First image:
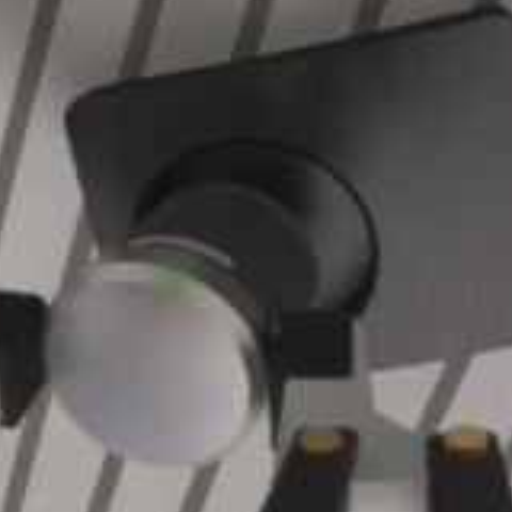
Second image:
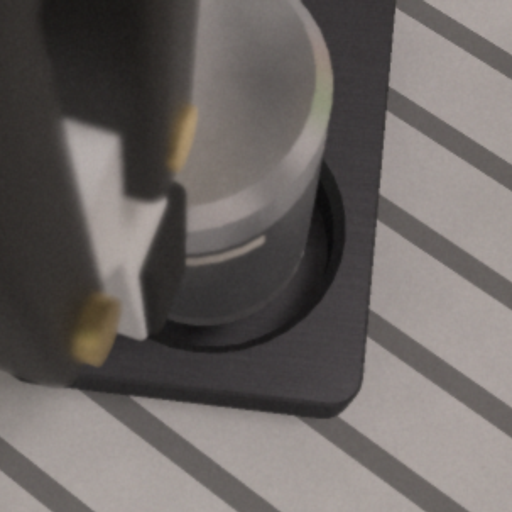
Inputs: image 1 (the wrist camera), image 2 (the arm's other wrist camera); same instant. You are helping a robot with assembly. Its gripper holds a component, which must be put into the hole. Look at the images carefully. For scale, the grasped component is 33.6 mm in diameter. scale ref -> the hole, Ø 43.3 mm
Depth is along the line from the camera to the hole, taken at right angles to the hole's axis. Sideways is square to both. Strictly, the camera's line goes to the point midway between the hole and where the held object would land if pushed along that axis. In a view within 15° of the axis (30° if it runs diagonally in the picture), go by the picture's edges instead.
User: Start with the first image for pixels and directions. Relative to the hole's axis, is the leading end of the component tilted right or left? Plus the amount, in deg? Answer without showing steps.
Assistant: 5° right
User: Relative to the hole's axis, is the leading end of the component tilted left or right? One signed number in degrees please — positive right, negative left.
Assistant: 5
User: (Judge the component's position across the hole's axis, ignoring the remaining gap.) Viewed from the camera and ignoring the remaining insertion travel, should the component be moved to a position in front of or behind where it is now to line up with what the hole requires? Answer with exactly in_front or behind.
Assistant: in_front
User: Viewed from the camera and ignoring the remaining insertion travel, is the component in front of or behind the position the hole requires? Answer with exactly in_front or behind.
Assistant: behind
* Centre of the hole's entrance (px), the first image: (252, 257)
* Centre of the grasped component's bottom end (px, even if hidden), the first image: (230, 266)
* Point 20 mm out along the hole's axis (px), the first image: (231, 302)
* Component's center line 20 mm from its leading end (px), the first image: (196, 309)
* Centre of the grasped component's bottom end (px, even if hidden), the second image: (207, 231)
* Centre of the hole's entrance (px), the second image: (211, 224)
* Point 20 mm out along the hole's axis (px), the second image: (211, 164)
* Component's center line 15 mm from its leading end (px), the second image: (200, 194)
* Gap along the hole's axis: 4 mm
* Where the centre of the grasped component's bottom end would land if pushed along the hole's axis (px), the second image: (207, 242)
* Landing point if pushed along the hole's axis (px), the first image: (234, 257)
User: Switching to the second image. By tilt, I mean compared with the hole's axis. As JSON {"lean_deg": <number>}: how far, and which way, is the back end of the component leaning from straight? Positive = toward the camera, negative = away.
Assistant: {"lean_deg": 4}
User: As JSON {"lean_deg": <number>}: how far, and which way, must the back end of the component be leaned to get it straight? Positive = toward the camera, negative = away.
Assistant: {"lean_deg": -4}
